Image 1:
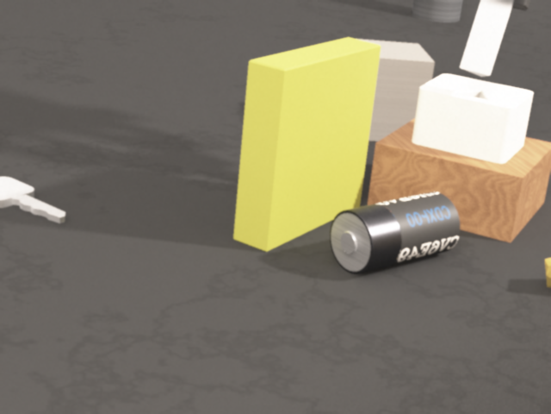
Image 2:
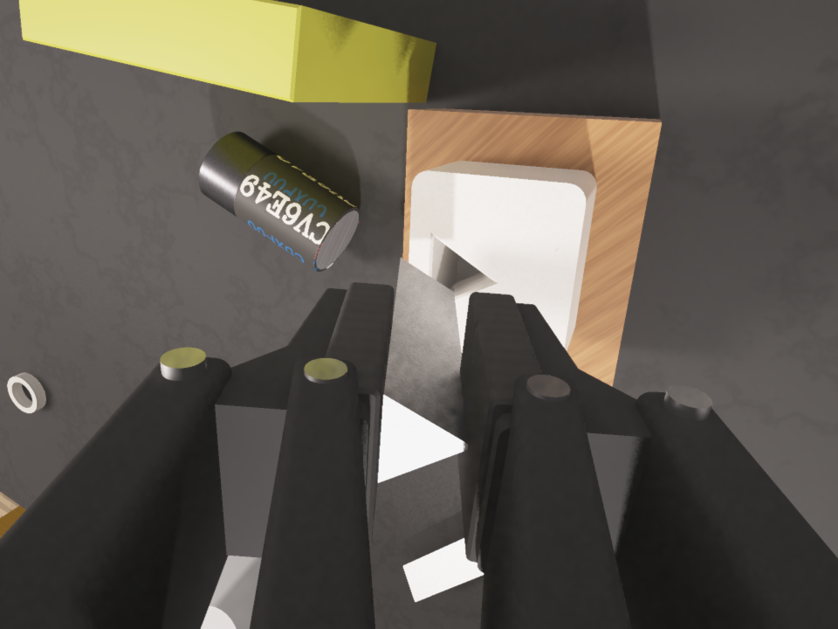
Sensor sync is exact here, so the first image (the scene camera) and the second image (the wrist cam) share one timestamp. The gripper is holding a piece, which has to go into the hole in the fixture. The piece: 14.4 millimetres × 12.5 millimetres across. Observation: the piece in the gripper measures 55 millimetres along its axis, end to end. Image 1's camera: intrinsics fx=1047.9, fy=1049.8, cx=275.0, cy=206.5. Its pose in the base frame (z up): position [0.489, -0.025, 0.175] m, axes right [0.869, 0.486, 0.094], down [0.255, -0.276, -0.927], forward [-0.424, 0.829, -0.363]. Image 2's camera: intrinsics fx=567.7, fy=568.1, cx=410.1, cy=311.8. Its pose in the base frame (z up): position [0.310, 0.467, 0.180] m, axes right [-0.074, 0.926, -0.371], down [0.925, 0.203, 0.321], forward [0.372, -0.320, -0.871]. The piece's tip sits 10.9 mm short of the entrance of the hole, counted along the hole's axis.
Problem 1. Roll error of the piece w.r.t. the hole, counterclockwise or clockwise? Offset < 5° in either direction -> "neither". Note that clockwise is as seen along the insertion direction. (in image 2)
neither
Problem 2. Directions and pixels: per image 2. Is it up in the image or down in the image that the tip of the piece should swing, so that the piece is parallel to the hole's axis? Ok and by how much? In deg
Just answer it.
down, 4°
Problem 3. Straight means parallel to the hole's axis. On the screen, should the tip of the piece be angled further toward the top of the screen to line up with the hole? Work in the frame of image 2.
No
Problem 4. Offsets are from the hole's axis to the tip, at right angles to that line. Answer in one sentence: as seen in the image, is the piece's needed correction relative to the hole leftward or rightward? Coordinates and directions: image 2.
Its needed correction is rightward.
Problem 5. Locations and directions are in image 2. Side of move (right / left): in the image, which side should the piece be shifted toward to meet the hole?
Right
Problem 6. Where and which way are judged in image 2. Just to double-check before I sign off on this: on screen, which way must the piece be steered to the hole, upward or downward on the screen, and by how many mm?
Upward, 0.6 mm
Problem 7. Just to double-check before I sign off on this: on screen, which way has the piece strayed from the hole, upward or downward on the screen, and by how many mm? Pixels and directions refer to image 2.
Downward, 0.6 mm
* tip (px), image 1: [477, 73]
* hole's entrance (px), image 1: [474, 94]
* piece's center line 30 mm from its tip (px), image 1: [497, 8]
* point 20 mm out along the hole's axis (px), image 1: [481, 51]
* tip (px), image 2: [416, 289]
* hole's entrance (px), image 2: [451, 275]
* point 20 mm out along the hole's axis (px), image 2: [421, 301]
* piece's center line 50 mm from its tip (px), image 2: [412, 419]
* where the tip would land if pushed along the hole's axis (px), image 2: [433, 276]
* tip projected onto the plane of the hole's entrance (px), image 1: [473, 96]
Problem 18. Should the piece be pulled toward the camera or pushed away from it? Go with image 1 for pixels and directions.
pushed
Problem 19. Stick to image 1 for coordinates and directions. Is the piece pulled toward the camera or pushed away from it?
pulled
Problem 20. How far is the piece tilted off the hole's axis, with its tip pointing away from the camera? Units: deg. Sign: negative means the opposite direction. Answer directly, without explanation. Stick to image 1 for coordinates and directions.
-19
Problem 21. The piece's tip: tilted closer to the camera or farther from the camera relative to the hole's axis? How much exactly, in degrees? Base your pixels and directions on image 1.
closer, 19°
